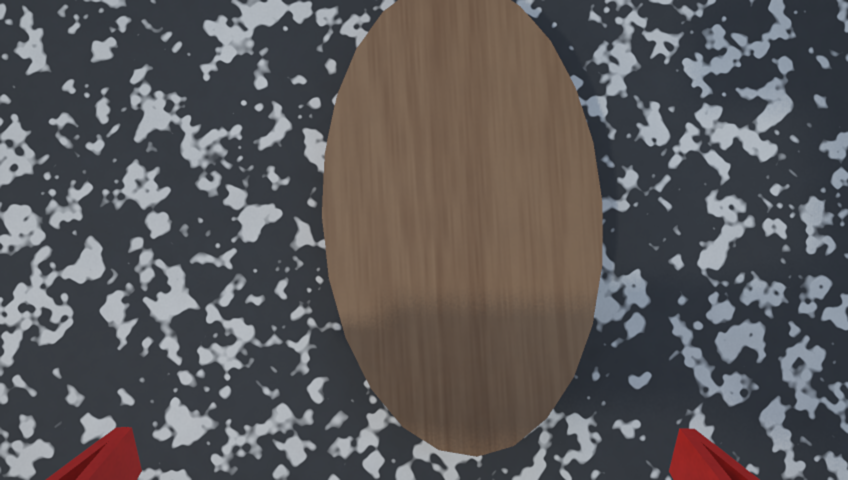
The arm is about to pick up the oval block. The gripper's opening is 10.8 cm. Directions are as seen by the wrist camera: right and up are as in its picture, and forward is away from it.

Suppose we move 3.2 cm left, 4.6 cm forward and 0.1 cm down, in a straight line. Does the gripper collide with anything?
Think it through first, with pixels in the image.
Path of the gripper's tip: (409, 449) to (304, 387)
Height above the table: 5.9 cm to 1.2 cm
After 4.6 cm, a finger hits the oval block at (519, 412).
Answer: Yes.
